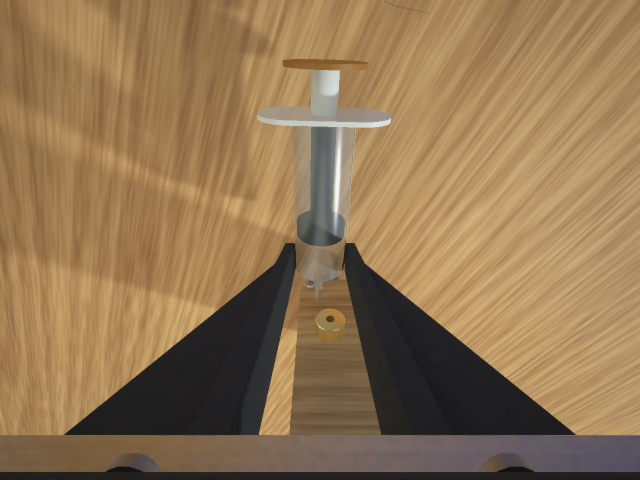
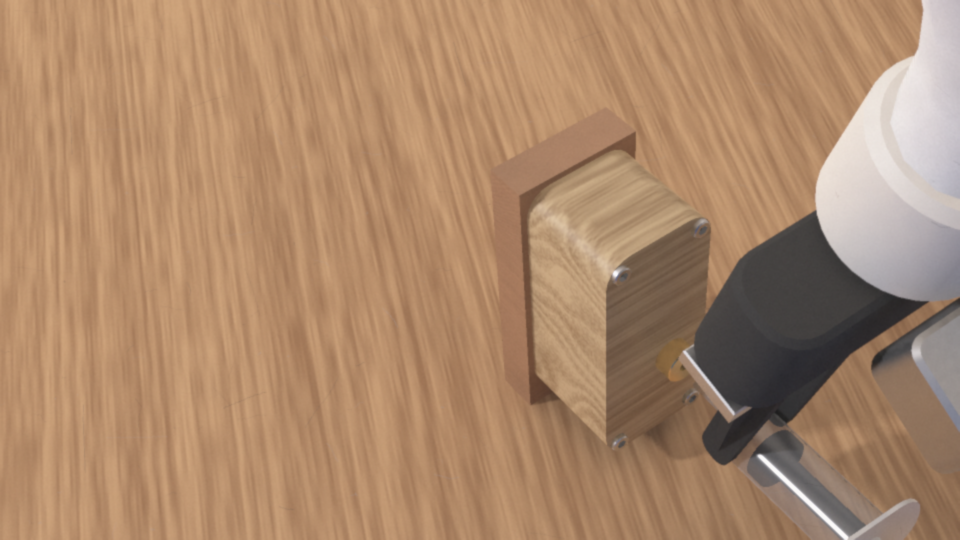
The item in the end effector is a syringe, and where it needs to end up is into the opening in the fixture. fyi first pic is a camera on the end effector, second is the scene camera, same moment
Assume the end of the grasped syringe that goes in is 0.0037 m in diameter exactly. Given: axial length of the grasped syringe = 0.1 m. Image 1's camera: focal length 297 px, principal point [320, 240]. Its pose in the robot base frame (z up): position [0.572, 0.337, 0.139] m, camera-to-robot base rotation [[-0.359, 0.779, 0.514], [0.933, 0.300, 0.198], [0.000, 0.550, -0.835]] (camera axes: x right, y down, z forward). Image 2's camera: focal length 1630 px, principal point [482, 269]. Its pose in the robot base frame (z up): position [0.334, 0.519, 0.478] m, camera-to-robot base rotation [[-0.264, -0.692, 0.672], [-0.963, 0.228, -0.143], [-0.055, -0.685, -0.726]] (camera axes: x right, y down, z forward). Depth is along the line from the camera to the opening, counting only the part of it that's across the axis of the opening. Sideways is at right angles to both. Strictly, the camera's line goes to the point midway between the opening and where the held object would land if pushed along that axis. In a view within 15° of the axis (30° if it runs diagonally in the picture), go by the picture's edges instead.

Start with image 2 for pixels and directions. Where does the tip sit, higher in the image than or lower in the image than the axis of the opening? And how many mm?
Lower, 1.6 mm
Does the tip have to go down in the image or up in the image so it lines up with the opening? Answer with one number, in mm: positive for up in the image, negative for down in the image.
+1.6
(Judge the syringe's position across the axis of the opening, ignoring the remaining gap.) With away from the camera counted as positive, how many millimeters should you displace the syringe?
-13.7 mm
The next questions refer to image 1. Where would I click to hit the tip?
[318, 298]
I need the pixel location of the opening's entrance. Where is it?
[330, 318]
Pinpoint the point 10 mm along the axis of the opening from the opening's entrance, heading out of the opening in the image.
[330, 303]
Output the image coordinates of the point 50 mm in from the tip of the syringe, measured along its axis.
[321, 207]
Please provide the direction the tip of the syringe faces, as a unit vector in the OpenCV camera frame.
[-0.02, 0.83, 0.55]
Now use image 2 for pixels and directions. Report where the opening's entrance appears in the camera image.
[684, 366]
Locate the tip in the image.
[696, 383]
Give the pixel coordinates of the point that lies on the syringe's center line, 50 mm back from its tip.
[793, 475]
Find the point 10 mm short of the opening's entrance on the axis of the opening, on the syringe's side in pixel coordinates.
[703, 384]
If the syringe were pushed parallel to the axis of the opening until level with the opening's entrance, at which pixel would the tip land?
[694, 382]
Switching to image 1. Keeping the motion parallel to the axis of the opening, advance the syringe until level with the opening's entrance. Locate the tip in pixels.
[318, 299]
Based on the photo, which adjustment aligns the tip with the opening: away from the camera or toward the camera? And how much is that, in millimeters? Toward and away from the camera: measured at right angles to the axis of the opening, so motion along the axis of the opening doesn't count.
Toward, 12.5 mm
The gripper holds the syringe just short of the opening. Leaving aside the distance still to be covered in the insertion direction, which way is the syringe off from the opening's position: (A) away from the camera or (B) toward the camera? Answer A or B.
A
